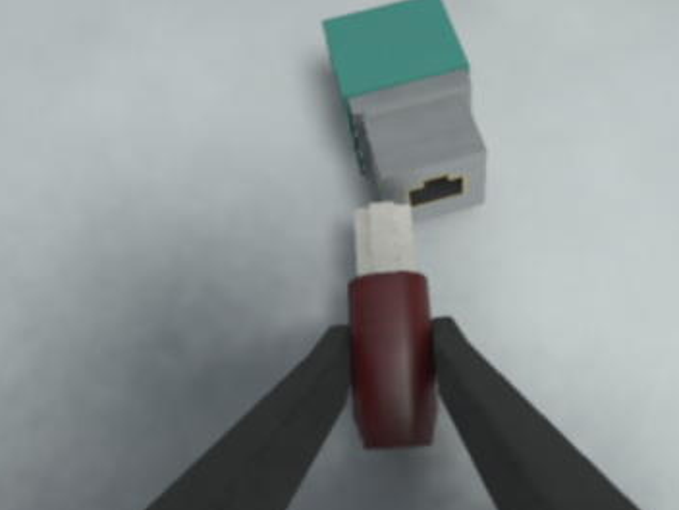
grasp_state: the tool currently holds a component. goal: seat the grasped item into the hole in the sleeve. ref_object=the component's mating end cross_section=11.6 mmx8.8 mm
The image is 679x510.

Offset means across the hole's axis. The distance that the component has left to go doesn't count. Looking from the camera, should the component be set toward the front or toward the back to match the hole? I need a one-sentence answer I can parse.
It should be set toward the back.

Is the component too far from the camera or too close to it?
Too close to the camera, by 2 mm.

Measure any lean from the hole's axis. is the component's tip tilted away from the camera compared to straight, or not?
no

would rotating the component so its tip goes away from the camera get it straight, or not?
yes

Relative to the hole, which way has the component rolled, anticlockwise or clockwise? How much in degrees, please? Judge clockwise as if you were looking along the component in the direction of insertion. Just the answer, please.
0.0°

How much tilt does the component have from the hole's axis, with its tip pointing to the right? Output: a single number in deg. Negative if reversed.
12.3

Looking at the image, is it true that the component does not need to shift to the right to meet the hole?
No

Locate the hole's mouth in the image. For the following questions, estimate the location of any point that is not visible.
(436,192)

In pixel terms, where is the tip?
(383,211)

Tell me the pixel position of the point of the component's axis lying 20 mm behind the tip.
(389,305)

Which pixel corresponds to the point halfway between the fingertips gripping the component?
(392,346)

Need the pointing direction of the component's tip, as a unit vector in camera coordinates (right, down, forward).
[-0.07, -0.91, 0.40]

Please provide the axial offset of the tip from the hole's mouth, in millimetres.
2

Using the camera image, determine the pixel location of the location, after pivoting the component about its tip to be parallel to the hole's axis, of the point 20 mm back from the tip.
(408,296)

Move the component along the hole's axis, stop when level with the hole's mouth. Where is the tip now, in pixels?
(381,204)

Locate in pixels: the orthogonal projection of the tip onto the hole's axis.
(438,198)
